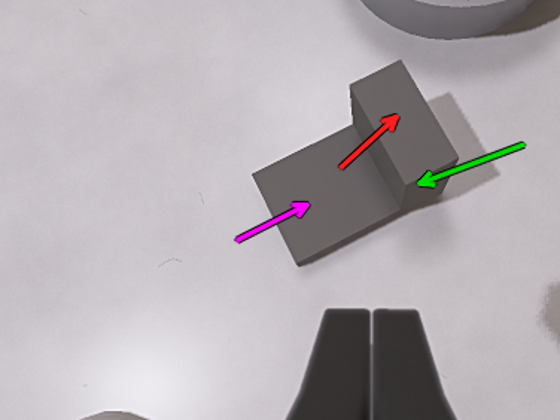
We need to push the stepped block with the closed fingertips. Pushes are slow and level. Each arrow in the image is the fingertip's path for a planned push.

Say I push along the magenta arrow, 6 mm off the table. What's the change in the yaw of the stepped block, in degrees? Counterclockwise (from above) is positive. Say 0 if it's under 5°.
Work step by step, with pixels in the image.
The push goes from [237, 239] to [306, 204].
In the image, it goes mostly right.
The center of mass is at [373, 162]. Projected to the push's height, it's at [372, 172].
The push's line passes through the center of mass.
Pushing right, through the center of mass, slides it with almost no turn.
Answer: 0
